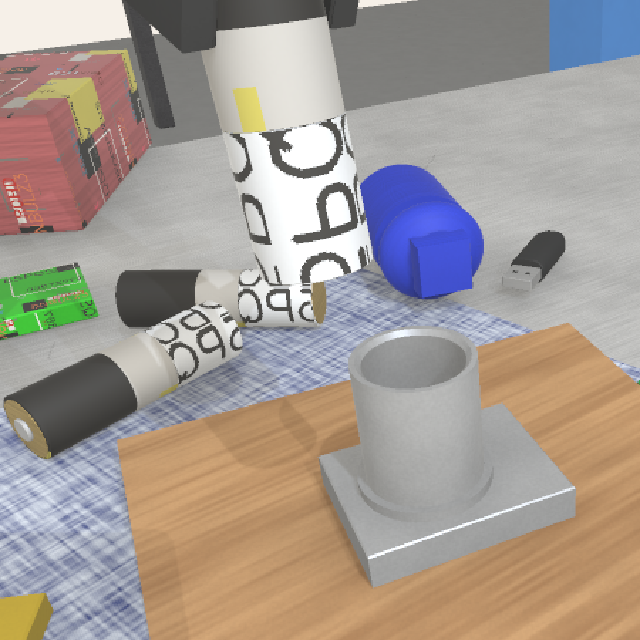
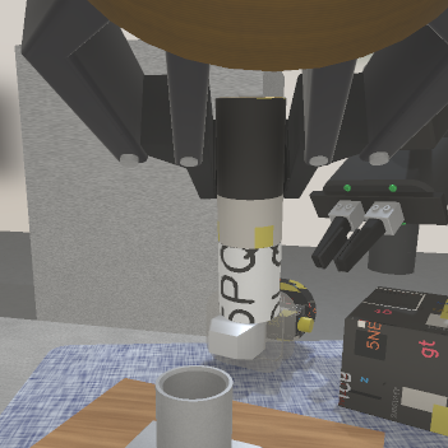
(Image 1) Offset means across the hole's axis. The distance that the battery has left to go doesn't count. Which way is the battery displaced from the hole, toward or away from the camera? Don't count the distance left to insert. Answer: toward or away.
toward
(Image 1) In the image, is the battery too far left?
Yes
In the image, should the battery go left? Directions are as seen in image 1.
No
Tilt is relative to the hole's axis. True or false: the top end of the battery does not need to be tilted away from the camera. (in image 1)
True
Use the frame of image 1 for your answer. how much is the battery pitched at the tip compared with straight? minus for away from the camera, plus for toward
+7°
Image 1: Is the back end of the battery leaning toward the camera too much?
No
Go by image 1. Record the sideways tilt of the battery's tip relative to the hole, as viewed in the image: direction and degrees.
Right, 4°
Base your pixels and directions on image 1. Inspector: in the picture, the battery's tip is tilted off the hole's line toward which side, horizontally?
Right
